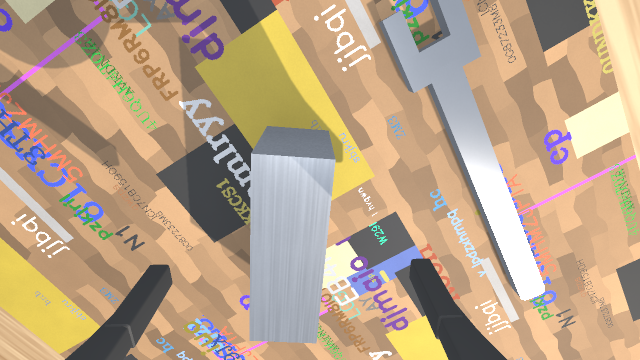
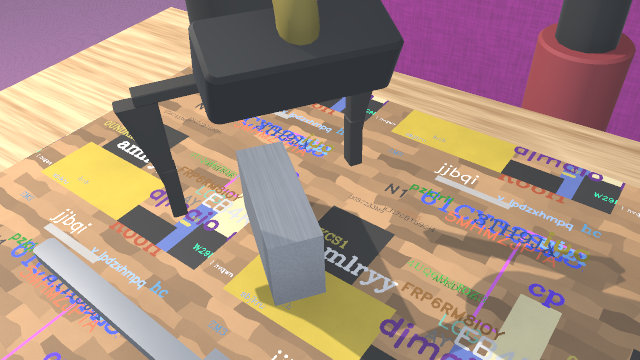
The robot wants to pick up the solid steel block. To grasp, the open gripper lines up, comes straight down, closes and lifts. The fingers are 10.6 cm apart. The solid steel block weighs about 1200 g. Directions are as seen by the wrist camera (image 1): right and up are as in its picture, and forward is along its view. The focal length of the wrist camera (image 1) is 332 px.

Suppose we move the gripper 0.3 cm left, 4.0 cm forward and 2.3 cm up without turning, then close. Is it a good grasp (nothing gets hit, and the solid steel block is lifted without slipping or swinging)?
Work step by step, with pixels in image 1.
Open fingertips: (198, 213) and (385, 209)
Their height above the table: 0.5 cm
Way in: clear.
The fingers overlap it by 4.7 cm from their tips.
Width at the pads: 3.3 cm
Once gripped, the pads press on it about 5° from head-on.
Weight: about 1200 g
Center of mass: (290, 230), 0.1 cm horizontally from the middle of where it's gripped
The pads can hold that.
Answer: Yes
